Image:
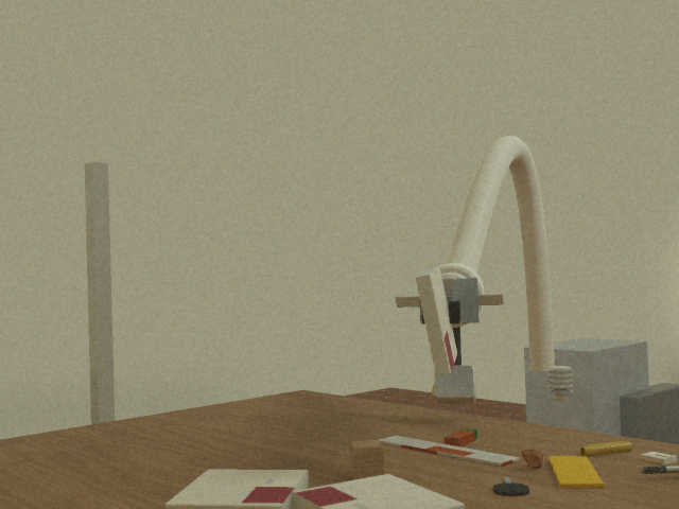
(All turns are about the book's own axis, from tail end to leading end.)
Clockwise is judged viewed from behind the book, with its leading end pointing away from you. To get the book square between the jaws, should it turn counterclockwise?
Yes

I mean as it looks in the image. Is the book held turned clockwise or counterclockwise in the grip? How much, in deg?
9.3 degrees counterclockwise
